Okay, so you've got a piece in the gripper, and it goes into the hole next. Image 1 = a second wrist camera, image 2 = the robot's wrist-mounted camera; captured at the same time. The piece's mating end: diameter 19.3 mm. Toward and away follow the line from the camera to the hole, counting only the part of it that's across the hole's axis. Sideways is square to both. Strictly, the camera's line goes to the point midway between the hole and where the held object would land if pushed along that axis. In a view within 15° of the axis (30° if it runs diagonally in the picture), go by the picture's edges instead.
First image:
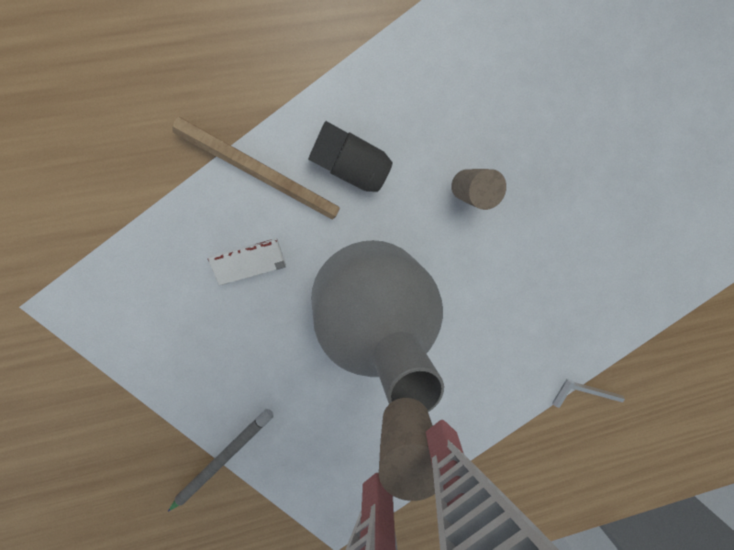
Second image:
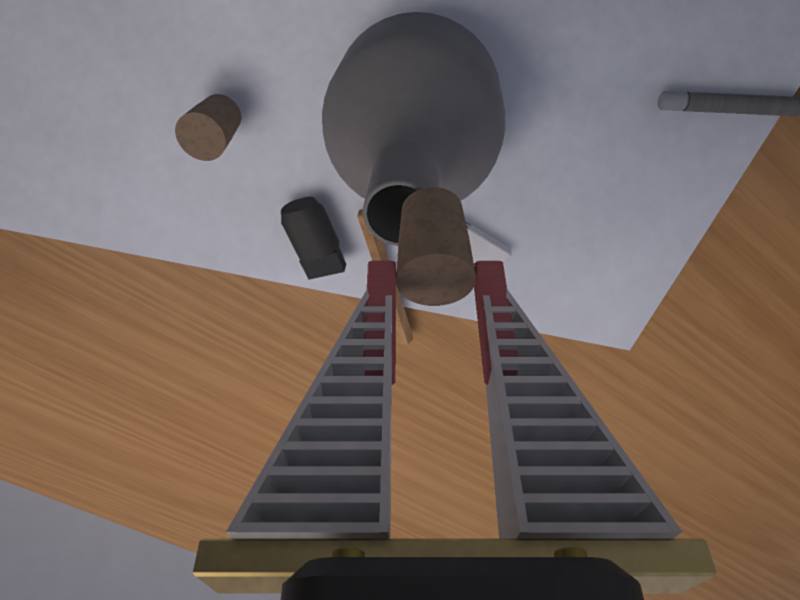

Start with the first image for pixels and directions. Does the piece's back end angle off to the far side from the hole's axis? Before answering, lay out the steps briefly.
Leading end at (405, 418)
20 mm back along its center line: (410, 457)
If it were straight, that would be at (423, 461)
The difference has a component of 7.7 px to the near side
At about 2.29 px/mm, that's 7.7 / 2.29 = 3.4 mm
Its back end leans asin(3.4 / 20) = 10° that way, so its leading end points to the far side
Answer: no
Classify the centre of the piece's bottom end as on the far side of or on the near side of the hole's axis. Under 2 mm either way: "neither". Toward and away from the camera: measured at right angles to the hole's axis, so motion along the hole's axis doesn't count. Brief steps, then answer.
The first image: leading end at (405, 418), hole at (416, 393)
The second image: leading end at (432, 210), hole at (399, 215)
Let g be the gap along the axis, d the offset away from the first image's camera, and s the offset to the right in the first image
s ≈ -7.4 mm
In the first image it looks 6.2 mm out along the axis: 0.66 g + 0.75 d + 0.03 s = 6.2
In the second image it looks -2.6 mm out along the axis: 0.51 g - 0.83 d - 0.24 s = -2.6
Solving: g = 2.2 mm, d = 6.6 mm
Answer: far side
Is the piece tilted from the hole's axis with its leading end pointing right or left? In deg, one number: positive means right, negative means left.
9
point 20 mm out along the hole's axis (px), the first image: (435, 433)
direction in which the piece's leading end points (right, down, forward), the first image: [0.03, -0.24, 0.97]
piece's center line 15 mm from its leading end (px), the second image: (434, 248)
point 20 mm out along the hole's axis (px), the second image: (393, 253)
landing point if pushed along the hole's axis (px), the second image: (432, 207)
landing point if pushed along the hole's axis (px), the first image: (404, 414)
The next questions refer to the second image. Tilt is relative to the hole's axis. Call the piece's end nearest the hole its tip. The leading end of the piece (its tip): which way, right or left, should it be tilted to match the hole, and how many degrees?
Right, 5°
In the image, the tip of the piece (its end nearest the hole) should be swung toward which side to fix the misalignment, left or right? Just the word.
right
